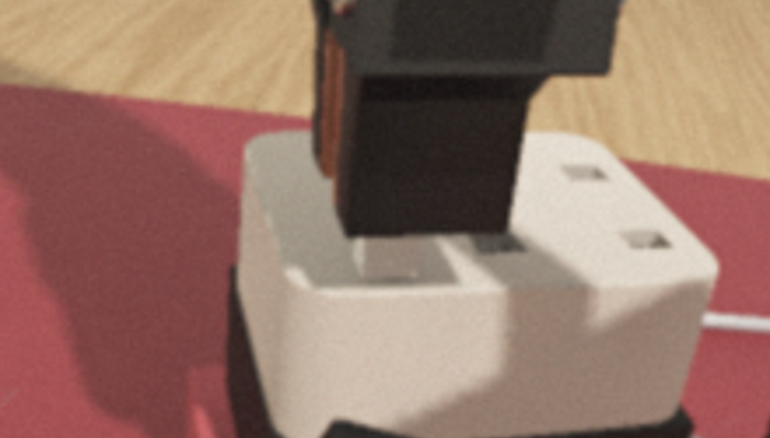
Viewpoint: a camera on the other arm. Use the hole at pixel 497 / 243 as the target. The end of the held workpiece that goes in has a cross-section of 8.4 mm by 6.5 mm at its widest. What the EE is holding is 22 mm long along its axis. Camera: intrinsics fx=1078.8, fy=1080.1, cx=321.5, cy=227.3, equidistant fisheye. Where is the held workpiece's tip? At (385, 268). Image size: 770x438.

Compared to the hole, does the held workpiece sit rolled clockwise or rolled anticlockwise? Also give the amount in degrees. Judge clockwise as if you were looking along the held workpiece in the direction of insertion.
Can't tell exactly from this view: probably between 23° clockwise and 7° anticlockwise. A closer look or another angle would help.
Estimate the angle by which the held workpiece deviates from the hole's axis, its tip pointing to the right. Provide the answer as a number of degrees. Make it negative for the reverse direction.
2
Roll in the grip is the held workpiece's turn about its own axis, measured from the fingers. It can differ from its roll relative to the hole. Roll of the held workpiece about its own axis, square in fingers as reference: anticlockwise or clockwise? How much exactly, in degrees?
Can't tell exactly from this view: somewhere between 21° clockwise and 9° anticlockwise. I'd look again from closer, or from another side.
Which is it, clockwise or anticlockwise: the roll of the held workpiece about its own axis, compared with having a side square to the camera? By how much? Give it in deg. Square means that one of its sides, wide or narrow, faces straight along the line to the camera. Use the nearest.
Hard to tell from this view: probably between 4° clockwise and 26° anticlockwise. I'd look again from closer, or from another side.
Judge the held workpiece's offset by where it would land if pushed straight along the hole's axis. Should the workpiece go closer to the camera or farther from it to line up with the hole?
Farther
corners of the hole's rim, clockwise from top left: (466, 234), (514, 233), (528, 252), (478, 253)
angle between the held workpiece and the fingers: 0°
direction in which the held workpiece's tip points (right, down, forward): [-0.04, 0.89, 0.45]
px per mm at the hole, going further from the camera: 2.7
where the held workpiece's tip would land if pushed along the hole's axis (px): (384, 274)
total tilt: 2°
